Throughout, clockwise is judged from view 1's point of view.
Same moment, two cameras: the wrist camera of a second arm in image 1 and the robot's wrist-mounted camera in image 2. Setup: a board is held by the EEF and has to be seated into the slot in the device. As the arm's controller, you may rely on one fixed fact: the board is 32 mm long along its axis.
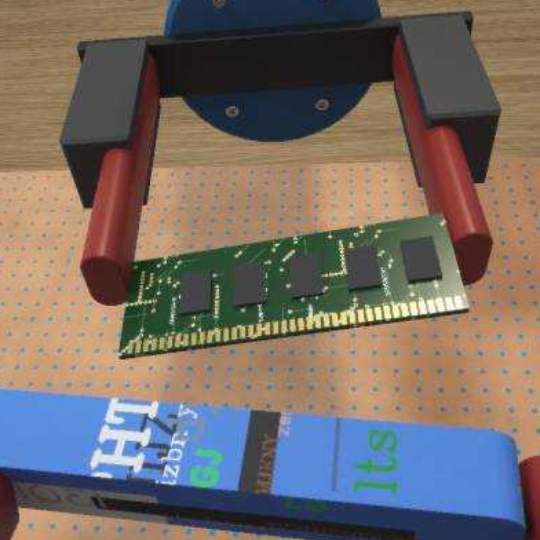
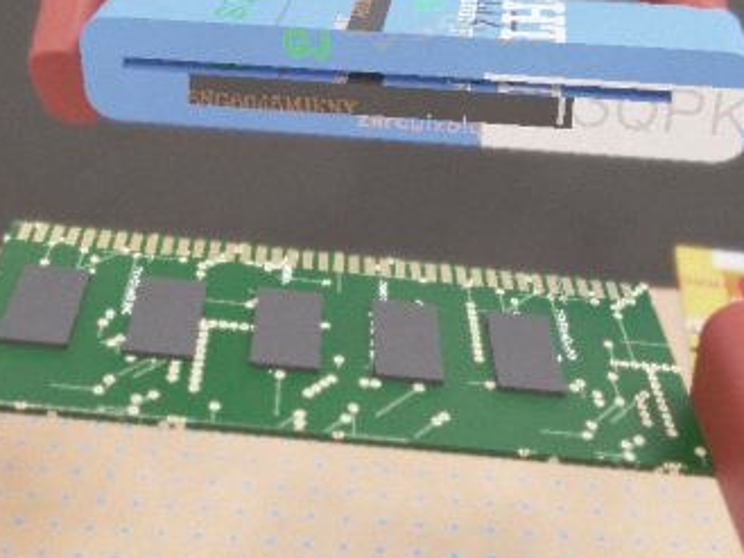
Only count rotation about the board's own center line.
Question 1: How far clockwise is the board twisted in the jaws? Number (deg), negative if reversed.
-8
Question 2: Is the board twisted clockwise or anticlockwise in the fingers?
anticlockwise
